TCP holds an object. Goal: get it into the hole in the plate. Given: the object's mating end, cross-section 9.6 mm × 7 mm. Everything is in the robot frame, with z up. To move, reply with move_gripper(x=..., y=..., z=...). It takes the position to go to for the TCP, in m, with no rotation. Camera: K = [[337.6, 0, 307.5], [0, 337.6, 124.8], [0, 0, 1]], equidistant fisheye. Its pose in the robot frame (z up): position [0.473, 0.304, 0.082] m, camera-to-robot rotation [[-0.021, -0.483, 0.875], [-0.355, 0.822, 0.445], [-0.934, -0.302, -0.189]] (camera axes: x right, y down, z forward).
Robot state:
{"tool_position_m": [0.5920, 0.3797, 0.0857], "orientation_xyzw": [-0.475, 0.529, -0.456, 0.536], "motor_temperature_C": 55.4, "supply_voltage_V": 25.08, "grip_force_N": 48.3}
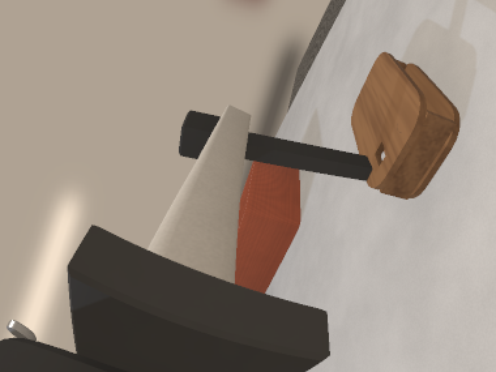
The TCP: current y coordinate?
0.3797 m
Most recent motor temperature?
55.4 C
